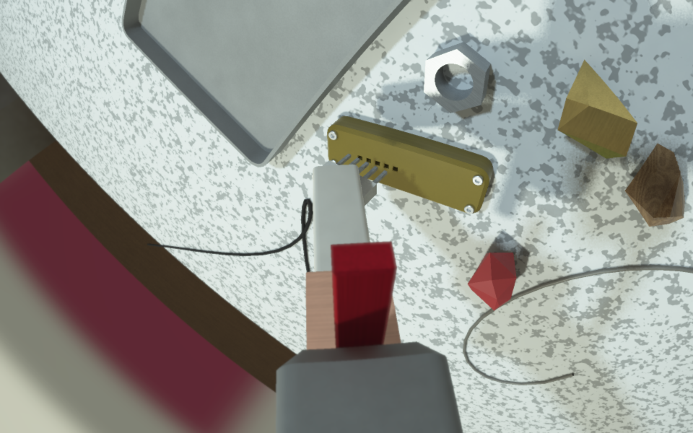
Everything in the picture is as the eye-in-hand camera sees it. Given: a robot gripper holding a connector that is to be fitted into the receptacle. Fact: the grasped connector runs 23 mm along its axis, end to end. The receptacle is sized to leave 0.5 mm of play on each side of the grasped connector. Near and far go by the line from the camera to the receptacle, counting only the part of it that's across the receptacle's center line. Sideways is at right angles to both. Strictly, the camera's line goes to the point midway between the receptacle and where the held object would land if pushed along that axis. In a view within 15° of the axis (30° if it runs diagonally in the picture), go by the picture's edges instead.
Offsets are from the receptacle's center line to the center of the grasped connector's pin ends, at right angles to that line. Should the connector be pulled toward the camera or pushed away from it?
pushed
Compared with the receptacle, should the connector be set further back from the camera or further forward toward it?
Further back
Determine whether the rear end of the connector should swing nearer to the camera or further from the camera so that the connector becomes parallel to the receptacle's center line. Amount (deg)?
9 degrees nearer
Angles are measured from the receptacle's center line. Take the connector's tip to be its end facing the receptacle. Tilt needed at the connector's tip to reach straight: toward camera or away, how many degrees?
Away, 9°
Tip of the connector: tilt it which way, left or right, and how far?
7° to the left
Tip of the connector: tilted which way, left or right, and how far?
7° to the right
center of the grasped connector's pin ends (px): [367, 163]
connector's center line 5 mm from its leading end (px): [360, 169]
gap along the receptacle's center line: 21.1 mm
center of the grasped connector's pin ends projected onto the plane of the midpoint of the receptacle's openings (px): [385, 141]
